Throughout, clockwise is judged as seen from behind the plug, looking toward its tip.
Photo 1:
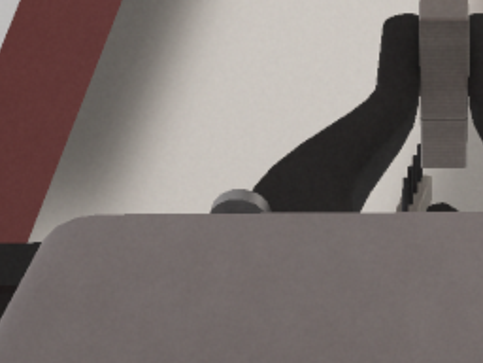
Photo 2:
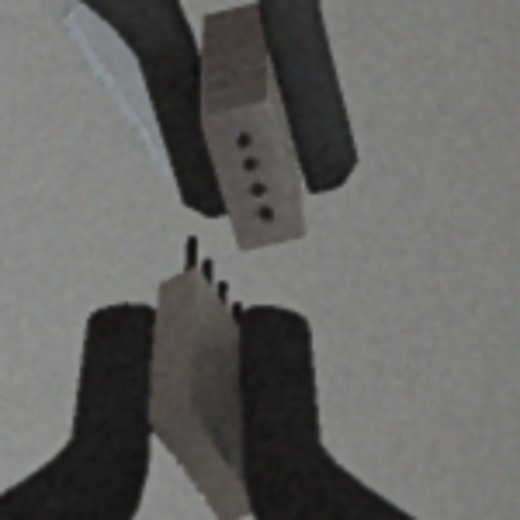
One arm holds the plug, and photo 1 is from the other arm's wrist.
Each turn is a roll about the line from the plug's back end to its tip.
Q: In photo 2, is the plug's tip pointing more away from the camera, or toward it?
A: away

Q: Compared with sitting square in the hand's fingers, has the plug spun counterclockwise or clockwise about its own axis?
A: counterclockwise
